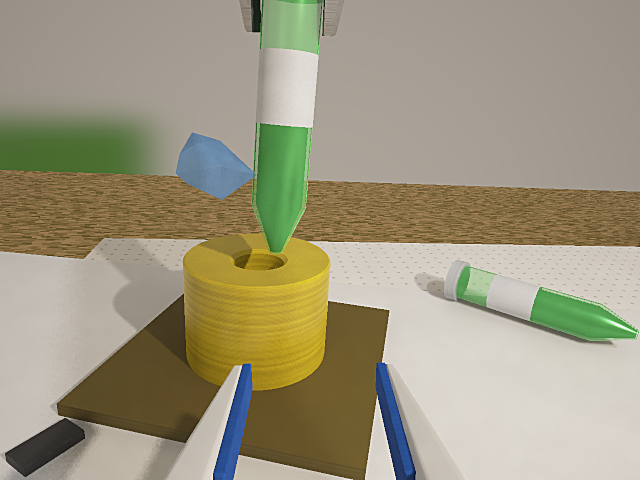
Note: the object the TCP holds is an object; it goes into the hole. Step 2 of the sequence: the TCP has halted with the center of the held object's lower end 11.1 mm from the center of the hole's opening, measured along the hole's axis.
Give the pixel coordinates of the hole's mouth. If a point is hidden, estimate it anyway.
(258, 259)
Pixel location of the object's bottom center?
(275, 252)
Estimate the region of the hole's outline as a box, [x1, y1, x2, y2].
[233, 250, 283, 268]
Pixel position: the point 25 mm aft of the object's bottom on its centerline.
(279, 202)
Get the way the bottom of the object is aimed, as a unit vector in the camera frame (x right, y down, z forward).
[-0.09, 0.96, 0.27]
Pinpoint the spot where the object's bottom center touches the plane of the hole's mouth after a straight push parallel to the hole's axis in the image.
(275, 273)
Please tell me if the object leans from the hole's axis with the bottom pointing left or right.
Left
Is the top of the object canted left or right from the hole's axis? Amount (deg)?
2° right
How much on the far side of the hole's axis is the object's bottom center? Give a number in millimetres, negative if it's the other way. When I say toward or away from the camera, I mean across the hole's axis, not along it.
-18.5
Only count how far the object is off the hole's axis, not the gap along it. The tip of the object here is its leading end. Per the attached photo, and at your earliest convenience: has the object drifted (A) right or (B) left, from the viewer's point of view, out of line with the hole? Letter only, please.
A
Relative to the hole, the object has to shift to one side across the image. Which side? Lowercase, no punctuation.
left
